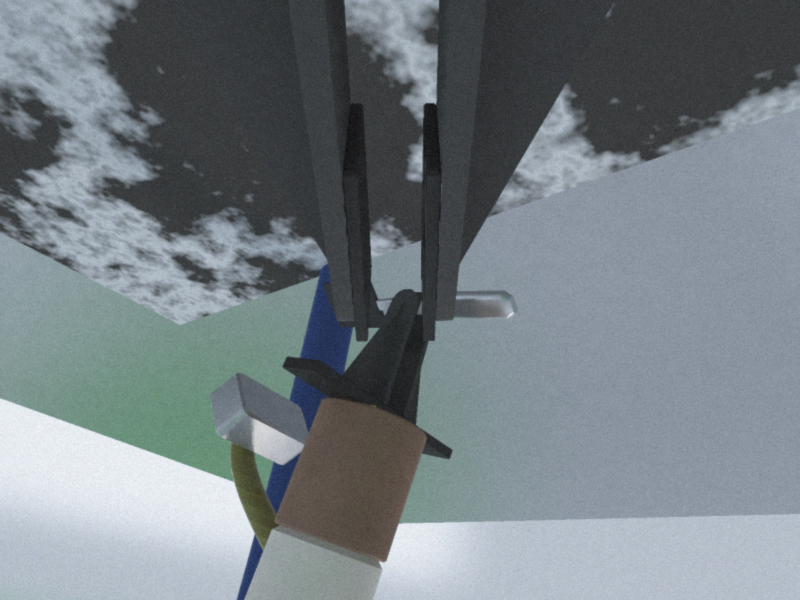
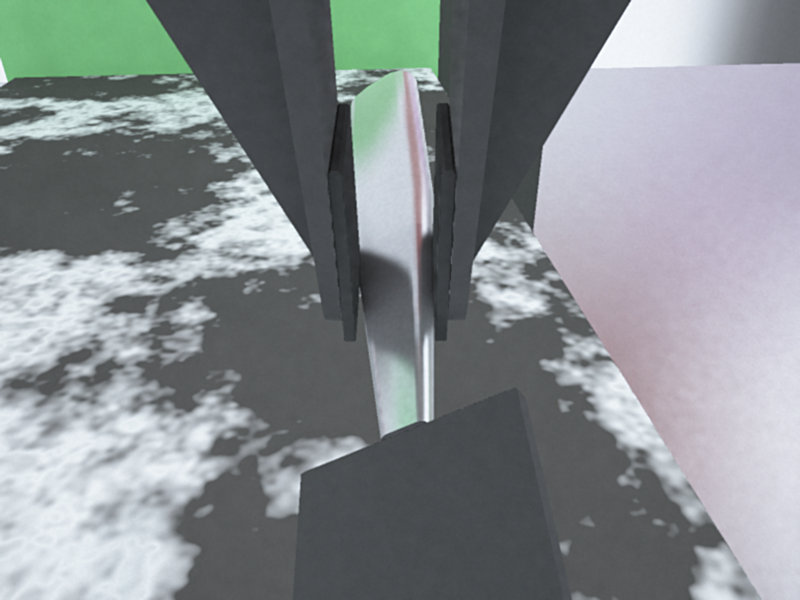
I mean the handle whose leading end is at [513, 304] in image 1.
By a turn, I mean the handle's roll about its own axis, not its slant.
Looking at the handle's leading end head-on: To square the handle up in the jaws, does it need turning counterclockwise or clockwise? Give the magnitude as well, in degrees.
31.2 degrees counterclockwise
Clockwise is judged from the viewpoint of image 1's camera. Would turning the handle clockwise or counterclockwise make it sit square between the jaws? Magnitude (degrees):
31.2 degrees counterclockwise
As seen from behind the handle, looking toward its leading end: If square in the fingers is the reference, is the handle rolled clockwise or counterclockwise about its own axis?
counterclockwise
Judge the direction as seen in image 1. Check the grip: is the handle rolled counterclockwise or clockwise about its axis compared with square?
clockwise
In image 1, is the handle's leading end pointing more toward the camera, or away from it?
toward
